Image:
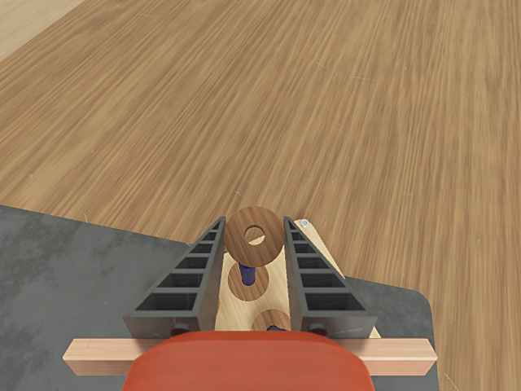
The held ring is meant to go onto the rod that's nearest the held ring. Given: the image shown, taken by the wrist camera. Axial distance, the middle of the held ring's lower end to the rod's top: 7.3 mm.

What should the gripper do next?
Swing the held ring's upper end 2° up in the image, pivoting on its lower end. Shift the held ring 3 mm left and 11 mm down in the image. Then push it straight on.
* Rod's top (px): [247, 261]
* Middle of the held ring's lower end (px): [254, 236]
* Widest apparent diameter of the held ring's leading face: 59 px
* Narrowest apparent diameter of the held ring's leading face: 58 px
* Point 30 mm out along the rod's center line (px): [246, 245]
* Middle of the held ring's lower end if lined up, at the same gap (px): [247, 258]
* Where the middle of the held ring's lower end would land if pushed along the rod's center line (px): [254, 241]
